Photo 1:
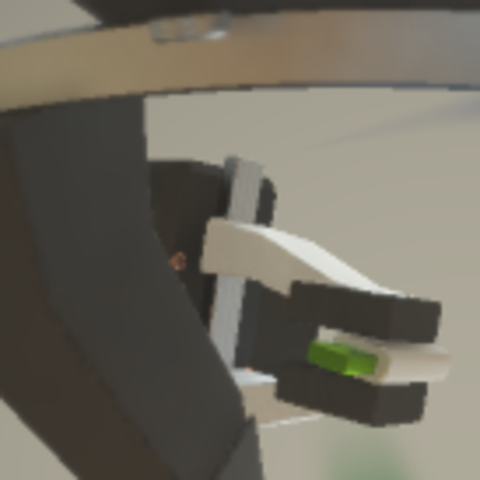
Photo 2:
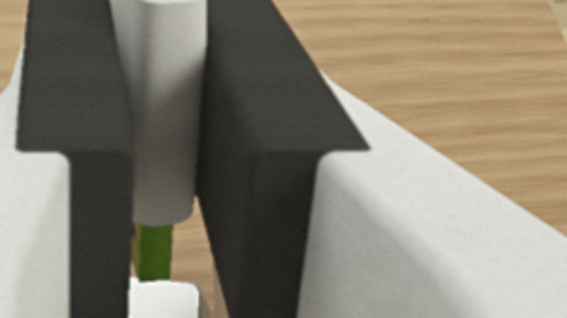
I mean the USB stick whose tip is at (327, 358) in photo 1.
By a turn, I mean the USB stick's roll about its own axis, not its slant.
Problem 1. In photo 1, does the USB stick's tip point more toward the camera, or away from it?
Toward

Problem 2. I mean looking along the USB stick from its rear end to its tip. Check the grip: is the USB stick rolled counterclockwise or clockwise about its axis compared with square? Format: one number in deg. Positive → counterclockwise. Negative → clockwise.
6
